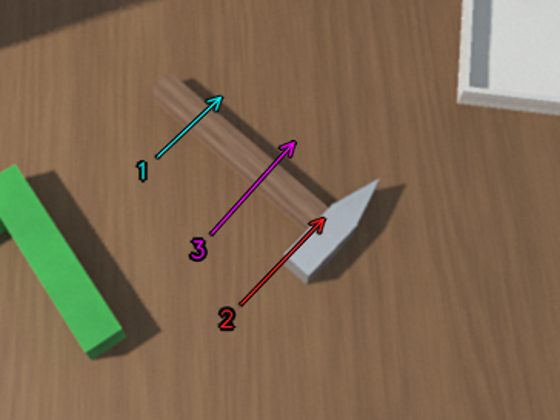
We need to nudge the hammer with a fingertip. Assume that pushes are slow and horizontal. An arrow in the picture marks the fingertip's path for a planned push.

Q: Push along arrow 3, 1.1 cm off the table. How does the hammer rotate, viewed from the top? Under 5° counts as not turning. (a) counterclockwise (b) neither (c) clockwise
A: c
